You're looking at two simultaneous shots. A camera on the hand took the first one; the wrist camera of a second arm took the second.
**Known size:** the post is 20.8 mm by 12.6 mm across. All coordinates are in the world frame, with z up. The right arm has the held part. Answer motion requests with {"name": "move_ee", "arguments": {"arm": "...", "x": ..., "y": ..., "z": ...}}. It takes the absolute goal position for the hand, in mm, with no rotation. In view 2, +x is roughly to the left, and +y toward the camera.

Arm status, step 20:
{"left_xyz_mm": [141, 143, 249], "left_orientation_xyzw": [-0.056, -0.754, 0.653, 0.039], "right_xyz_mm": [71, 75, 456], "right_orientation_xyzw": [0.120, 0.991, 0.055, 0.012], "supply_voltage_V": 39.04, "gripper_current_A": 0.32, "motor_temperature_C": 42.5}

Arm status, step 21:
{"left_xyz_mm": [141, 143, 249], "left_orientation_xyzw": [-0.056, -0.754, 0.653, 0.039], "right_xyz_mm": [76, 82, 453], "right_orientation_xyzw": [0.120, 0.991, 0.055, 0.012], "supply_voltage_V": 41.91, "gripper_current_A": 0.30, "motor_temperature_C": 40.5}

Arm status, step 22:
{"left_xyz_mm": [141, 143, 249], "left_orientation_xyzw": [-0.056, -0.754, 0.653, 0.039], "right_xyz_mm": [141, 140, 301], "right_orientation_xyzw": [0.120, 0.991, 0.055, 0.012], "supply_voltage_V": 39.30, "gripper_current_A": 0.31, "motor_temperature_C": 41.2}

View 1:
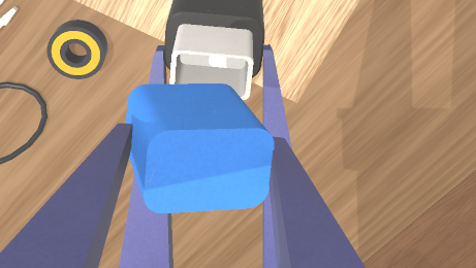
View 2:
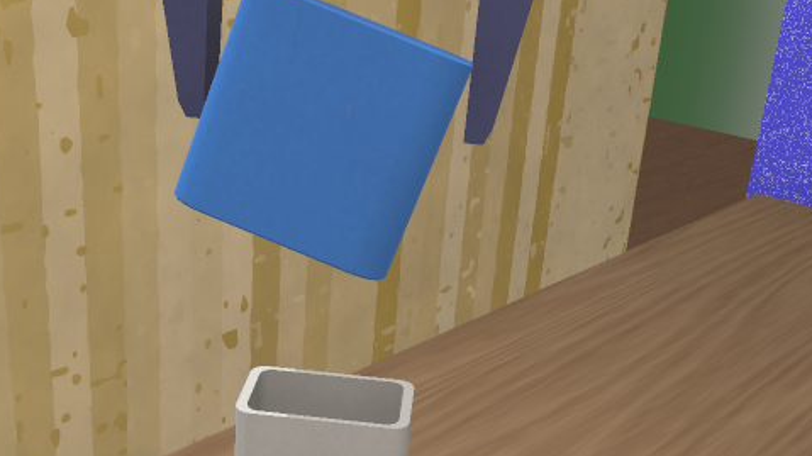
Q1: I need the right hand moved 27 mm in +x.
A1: {"name": "move_ee", "arguments": {"arm": "right", "x": 168, "y": 140, "z": 301}}
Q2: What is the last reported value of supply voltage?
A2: 39.30 V
